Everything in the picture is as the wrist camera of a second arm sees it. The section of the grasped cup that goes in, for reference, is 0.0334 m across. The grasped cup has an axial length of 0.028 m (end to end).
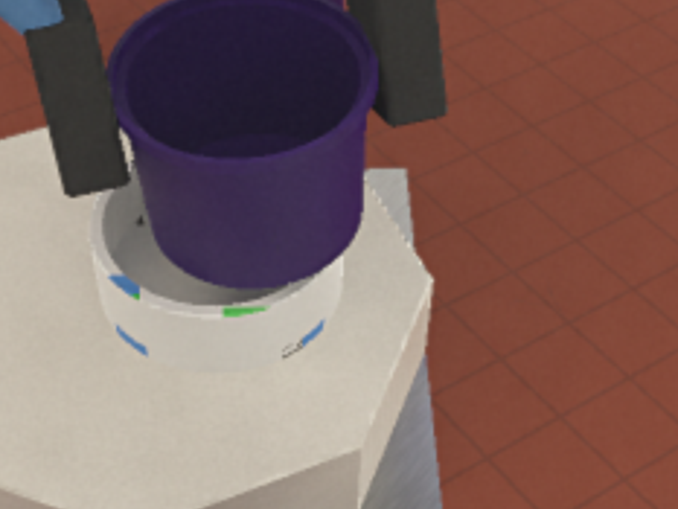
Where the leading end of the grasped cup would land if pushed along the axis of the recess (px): (257, 220)
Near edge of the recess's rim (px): (221, 305)
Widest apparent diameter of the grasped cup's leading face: 213 px
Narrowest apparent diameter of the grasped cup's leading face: 154 px
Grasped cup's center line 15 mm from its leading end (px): (249, 137)
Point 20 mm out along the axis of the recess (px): (210, 123)
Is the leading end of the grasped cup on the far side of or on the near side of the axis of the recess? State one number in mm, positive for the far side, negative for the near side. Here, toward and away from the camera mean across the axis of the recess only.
-0.9
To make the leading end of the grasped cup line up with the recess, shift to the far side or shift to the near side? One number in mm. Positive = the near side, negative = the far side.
-0.9
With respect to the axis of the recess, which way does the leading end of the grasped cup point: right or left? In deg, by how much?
3° right
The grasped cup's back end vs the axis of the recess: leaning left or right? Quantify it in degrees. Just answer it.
3° left
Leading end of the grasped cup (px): (256, 207)
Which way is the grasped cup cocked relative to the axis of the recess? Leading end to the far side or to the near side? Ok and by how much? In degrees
1° to the far side
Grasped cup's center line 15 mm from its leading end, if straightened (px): (253, 136)
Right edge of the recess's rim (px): (331, 213)
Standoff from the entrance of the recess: 2.9 mm
